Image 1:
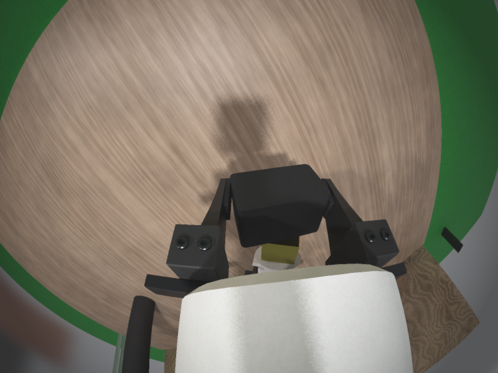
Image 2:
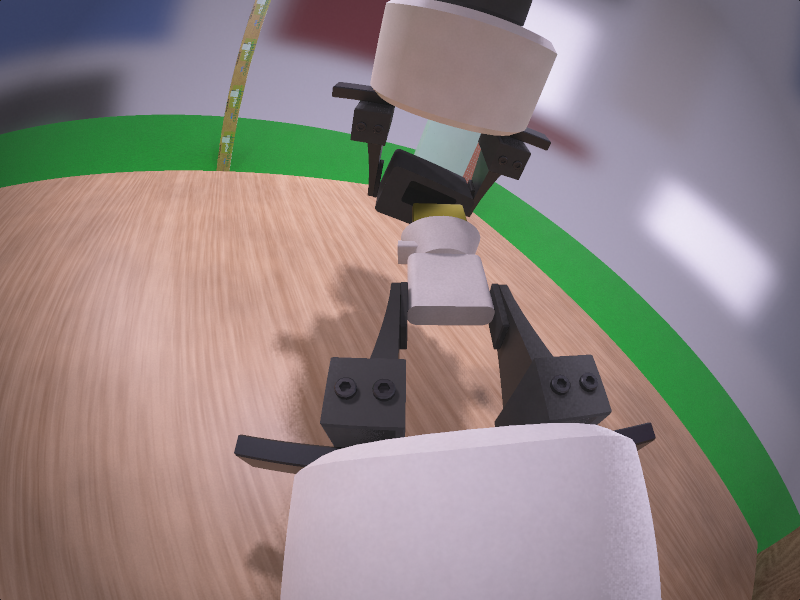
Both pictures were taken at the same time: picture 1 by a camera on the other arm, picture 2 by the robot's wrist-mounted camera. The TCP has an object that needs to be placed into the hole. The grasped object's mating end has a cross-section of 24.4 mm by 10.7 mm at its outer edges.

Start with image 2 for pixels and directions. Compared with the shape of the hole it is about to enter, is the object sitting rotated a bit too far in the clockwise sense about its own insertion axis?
No
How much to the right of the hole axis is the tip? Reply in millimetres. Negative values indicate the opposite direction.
3
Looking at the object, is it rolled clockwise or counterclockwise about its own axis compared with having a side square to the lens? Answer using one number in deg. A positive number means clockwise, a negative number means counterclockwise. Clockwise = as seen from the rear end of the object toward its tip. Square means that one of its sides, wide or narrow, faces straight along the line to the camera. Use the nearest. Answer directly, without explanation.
12
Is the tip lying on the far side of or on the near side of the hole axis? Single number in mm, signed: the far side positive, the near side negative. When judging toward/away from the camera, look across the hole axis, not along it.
1
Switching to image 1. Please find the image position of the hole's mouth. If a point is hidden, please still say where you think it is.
(278,225)
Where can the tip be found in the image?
(281,238)
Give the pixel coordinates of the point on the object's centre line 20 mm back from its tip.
(278,254)
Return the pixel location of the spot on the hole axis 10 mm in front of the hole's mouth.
(277,235)
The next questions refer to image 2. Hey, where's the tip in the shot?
(437,212)
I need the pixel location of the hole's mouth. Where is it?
(429,200)
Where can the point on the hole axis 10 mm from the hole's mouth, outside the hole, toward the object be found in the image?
(430,209)
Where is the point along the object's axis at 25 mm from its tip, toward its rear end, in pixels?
(441,241)
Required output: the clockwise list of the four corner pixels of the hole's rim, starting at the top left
(411,179), (457,200), (445,219), (400,200)
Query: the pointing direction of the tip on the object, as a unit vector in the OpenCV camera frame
[0.02, -0.72, 0.70]
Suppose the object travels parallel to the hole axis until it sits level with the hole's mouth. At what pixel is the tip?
(435,200)
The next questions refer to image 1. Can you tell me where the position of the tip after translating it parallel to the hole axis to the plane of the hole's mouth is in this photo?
(283,225)
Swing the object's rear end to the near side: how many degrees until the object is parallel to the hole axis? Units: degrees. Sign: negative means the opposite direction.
0
